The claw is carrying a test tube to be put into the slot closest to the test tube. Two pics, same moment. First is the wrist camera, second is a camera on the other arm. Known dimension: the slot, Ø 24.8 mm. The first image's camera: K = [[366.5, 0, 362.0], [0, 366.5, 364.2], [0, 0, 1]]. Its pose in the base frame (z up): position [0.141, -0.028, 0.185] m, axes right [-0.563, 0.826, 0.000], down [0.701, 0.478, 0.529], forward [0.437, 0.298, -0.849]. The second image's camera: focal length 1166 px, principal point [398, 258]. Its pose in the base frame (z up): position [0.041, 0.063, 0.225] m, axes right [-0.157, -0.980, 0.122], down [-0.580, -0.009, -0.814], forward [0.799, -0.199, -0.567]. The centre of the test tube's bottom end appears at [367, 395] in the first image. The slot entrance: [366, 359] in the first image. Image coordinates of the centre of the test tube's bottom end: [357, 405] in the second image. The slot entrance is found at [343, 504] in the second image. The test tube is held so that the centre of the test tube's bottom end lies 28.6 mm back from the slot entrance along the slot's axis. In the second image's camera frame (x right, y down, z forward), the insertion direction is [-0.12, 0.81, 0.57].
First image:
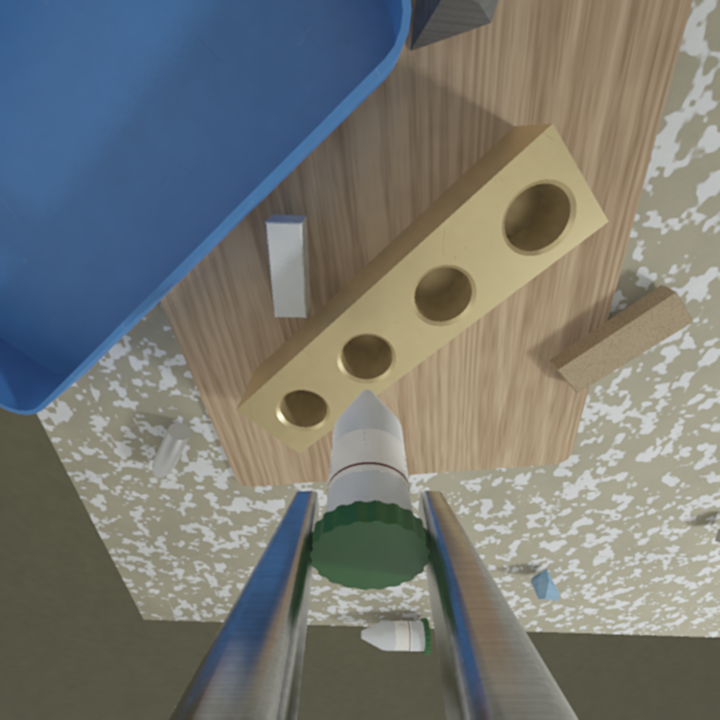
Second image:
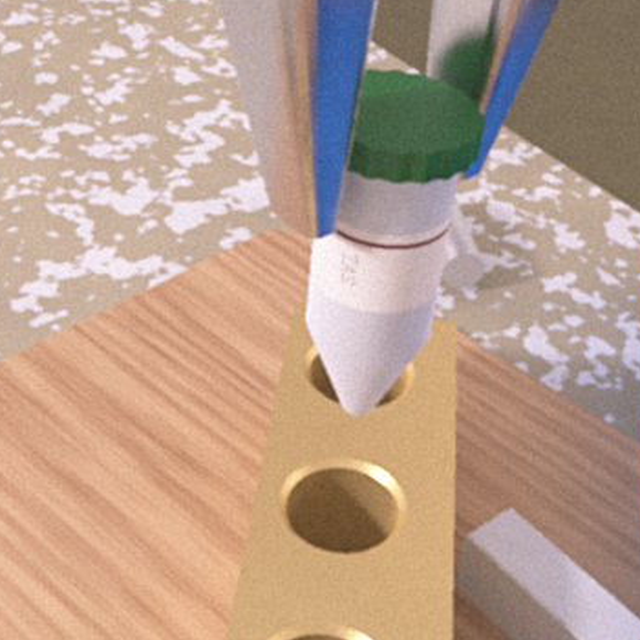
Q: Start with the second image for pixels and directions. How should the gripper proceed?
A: It's lined up and straight, so push it straight in.
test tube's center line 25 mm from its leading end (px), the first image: [367, 438]
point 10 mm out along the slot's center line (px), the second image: [347, 471]
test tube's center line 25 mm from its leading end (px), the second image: [371, 307]
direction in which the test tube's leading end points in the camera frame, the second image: [-0.12, 0.81, 0.57]
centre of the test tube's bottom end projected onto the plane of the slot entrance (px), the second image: [344, 504]
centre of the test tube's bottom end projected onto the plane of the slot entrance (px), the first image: [366, 359]
